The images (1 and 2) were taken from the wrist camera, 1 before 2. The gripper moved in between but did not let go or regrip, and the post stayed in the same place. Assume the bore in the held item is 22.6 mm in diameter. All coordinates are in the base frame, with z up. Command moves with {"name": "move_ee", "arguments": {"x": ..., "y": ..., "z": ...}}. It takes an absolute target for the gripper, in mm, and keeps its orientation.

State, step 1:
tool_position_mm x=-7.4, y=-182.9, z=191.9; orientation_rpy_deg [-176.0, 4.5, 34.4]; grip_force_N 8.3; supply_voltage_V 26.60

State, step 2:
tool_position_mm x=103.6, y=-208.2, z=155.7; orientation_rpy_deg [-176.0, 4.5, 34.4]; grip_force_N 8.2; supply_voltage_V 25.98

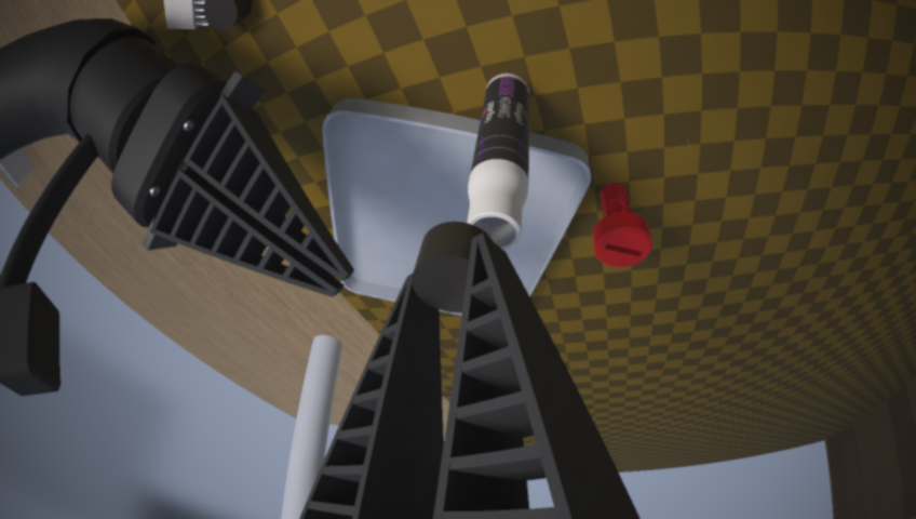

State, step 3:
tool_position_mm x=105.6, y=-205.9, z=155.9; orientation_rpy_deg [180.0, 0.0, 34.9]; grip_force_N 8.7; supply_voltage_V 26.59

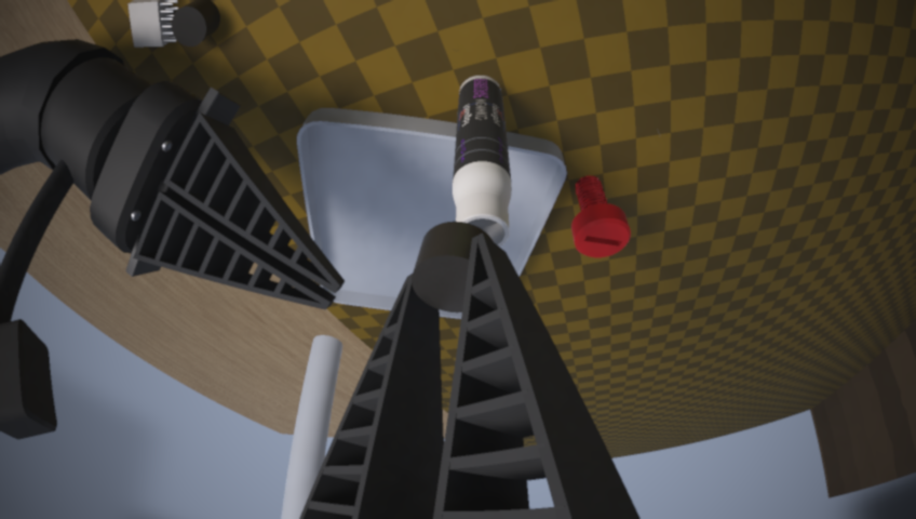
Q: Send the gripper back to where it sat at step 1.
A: {"name": "move_ee", "arguments": {"x": -7.4, "y": -182.9, "z": 191.9}}
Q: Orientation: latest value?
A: [180.0, 0.0, 34.9]
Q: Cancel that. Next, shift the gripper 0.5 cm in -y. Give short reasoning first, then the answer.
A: Now at x=105.6, y=-205.9, z=155.9
Move by x=0.0, y=-5.0, z=0.0
x: 105.6 + 0.0 = 105.6
y: -205.9 - 5.0 = -210.9
z: 155.9 + 0.0 = 155.9
Answer: {"name": "move_ee", "arguments": {"x": 105.6, "y": -210.9, "z": 155.9}}
